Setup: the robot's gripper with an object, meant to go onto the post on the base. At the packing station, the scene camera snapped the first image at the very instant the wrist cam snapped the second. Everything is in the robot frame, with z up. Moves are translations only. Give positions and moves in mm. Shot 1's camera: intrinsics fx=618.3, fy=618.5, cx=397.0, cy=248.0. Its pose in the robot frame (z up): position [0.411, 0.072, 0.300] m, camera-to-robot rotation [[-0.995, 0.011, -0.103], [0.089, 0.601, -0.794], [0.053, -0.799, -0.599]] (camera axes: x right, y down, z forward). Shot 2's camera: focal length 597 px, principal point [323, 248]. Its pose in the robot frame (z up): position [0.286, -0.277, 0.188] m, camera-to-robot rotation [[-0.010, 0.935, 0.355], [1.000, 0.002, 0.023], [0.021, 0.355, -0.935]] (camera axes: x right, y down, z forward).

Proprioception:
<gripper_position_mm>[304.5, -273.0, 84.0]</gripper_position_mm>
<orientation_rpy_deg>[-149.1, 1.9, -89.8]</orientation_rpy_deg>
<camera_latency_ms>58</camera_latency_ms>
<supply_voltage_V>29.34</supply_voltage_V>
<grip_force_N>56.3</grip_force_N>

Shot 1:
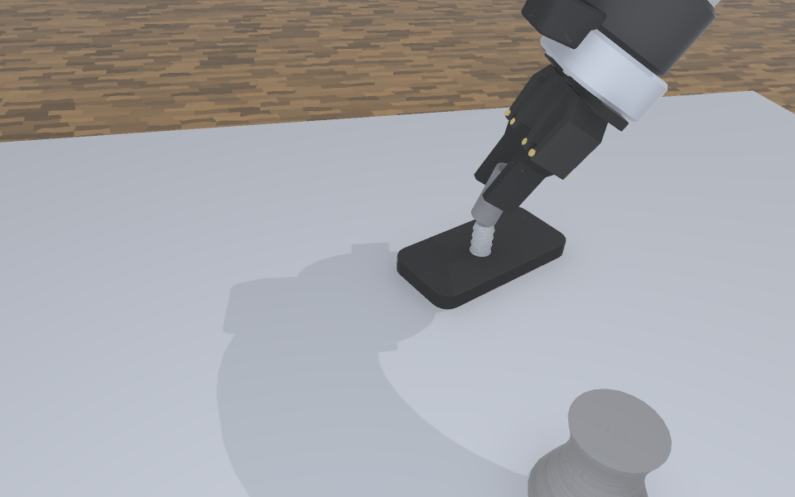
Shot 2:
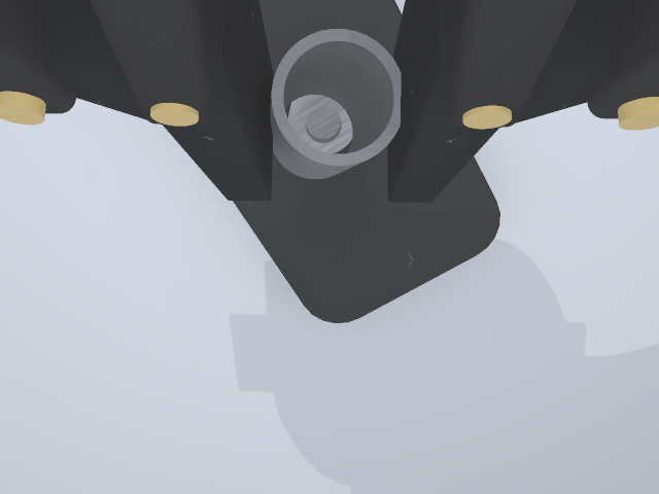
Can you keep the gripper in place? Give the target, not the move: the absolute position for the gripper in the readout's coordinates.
[304.5, -273.0, 84.0]

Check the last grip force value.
56.3 N
